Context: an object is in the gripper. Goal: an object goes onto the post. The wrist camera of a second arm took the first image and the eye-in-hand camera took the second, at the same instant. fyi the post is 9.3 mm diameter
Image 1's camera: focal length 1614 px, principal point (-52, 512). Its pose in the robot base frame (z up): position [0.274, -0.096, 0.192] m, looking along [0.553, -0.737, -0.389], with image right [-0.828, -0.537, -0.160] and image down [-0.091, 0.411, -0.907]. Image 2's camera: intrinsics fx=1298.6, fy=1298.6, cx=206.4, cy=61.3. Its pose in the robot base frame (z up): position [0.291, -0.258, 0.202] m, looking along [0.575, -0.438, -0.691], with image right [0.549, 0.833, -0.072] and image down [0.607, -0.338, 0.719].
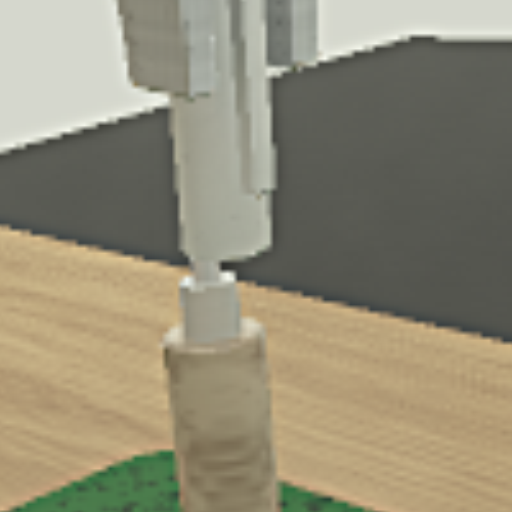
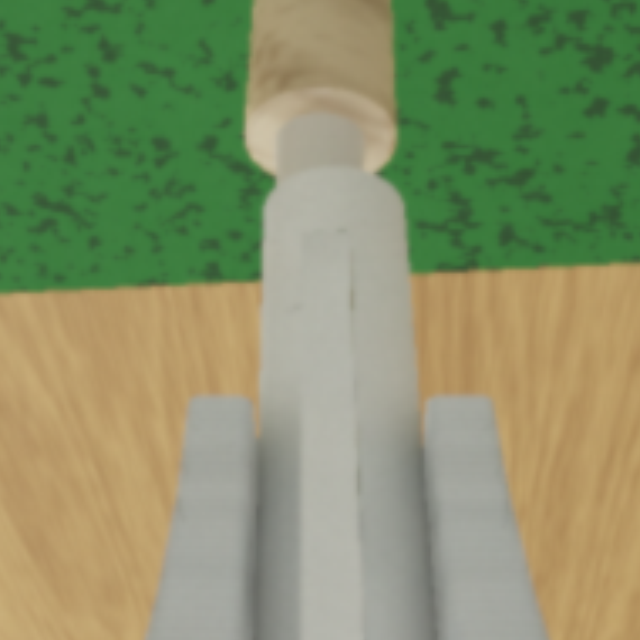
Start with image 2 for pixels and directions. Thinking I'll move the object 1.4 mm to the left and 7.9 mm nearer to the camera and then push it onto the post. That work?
No. That move goes the wrong way. Swing the object's tail end 4° further from the camera, pivoting on its leading end. Shift the object 1.4 mm to the left and 7.9 mm further from the camera. Then guide it straight on.
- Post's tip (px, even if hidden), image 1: (203, 244)
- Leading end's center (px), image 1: (227, 247)
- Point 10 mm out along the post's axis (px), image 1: (196, 177)
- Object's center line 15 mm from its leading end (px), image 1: (219, 144)
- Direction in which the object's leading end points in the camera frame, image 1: [0.15, 0.88, 0.45]
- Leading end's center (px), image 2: (333, 211)
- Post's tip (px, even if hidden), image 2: (318, 253)
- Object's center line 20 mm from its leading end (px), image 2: (338, 404)
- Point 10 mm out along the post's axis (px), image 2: (317, 344)
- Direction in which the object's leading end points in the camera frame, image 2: [0.05, -0.67, 0.74]
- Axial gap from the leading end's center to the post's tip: 1.1 mm
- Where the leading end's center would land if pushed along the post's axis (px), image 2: (333, 202)
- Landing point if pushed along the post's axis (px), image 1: (227, 254)
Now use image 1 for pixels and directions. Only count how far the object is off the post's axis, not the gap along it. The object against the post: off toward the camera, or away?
toward the camera
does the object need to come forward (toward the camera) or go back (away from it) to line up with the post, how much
back, 7.3 mm
